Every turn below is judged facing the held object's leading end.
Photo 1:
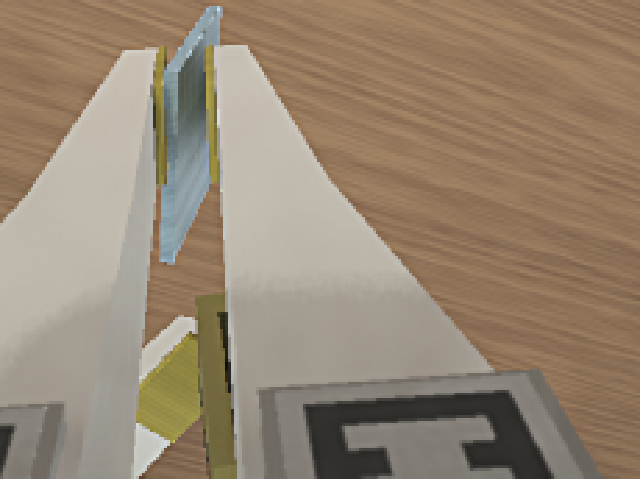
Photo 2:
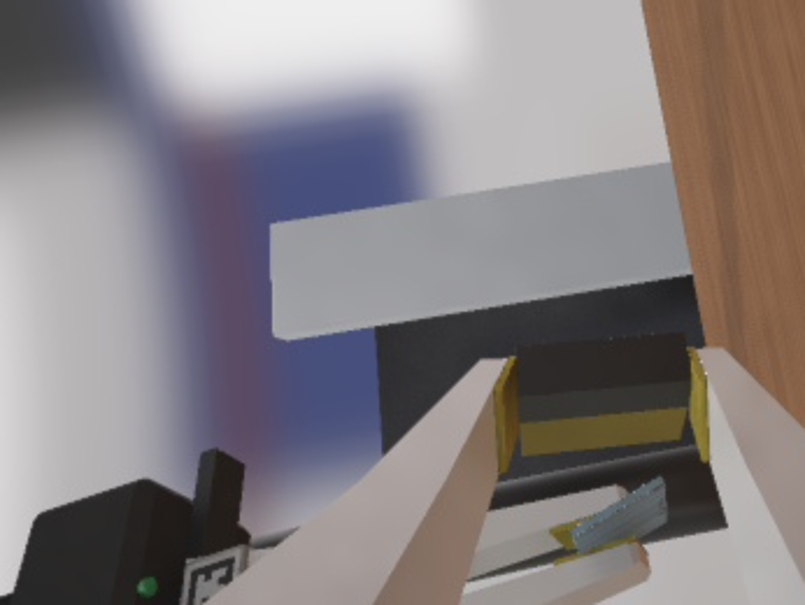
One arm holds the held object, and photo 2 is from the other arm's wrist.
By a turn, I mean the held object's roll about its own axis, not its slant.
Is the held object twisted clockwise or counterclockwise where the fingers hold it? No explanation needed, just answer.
Counterclockwise
